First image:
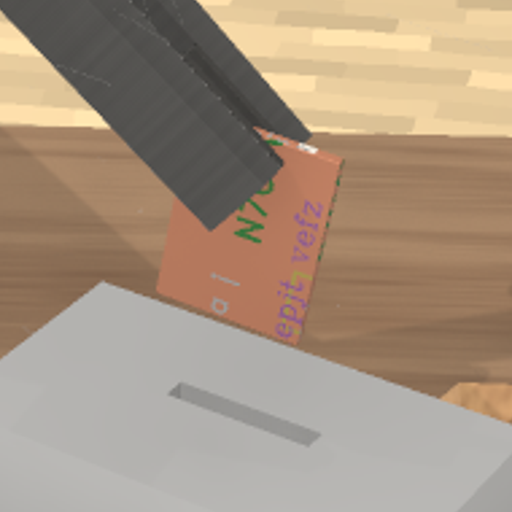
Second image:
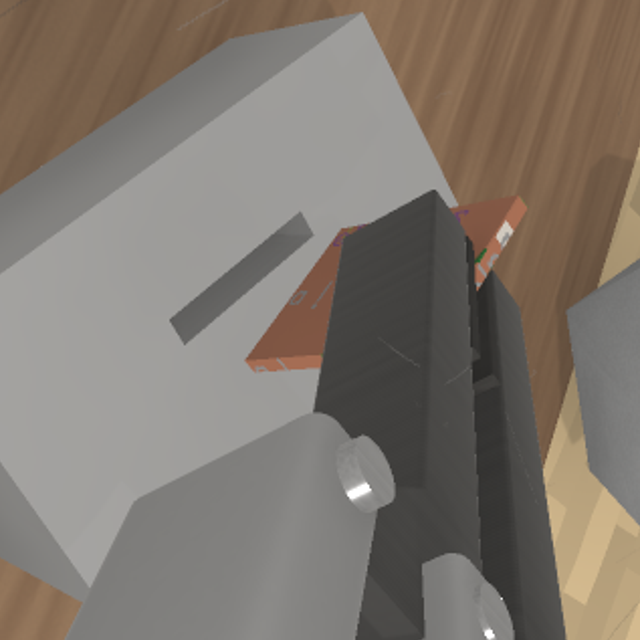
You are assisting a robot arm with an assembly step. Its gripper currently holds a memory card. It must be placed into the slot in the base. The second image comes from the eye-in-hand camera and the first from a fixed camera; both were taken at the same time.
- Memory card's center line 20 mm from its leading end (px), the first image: x=252, y=205
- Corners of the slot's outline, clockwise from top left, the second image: x=168, y=319, x=300, y=210, x=314, y=235, x=184, y=345
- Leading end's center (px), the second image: x=298, y=297
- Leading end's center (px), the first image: x=227, y=316
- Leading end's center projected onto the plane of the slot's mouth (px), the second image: x=228, y=291
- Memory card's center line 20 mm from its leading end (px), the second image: x=405, y=283
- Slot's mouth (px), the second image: x=244, y=275
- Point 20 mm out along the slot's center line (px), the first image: x=248, y=306
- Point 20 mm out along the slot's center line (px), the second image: x=330, y=281
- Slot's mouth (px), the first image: x=243, y=413
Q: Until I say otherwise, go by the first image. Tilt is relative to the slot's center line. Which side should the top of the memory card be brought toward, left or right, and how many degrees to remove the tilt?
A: Left, 9°
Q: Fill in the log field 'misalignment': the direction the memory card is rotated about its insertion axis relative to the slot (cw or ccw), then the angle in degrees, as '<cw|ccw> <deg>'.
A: ccw 9
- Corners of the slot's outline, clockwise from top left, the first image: x=166, y=394, x=181, y=381, x=322, y=433, x=308, y=447
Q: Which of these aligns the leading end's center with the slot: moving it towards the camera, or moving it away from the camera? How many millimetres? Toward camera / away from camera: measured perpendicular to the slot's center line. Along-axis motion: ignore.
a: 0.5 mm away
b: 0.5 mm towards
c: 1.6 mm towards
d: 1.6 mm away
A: c
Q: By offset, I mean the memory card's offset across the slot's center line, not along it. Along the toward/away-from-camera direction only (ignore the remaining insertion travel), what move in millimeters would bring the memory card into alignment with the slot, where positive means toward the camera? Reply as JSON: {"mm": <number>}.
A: {"mm": 1.6}
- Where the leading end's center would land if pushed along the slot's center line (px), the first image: x=224, y=407
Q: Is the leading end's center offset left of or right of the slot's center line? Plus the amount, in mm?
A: 3.1 mm left
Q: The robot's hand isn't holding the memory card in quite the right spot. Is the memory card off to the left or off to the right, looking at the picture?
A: It's off to the left.
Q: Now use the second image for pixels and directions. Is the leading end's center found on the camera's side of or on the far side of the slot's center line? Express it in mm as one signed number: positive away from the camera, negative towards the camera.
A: -2.5
